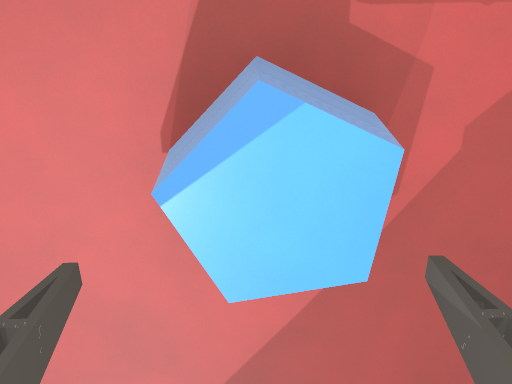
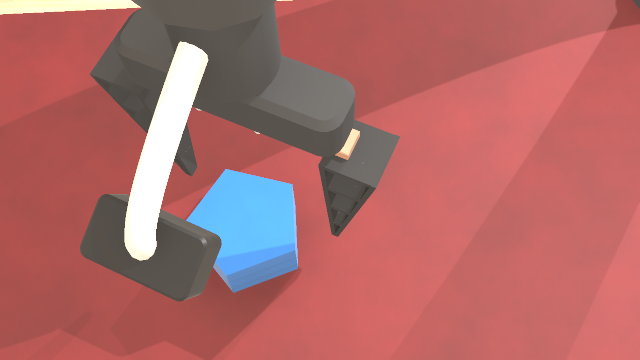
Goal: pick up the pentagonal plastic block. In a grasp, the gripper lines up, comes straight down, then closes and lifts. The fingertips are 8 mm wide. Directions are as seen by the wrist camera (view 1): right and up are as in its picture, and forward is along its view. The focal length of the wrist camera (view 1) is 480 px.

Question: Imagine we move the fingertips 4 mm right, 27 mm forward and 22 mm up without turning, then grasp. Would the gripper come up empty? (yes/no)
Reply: no

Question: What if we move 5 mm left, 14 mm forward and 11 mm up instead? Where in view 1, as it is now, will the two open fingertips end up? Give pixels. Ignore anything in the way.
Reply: [81, 233] and [397, 227]

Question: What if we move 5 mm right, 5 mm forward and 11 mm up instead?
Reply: [103, 234] and [437, 228]
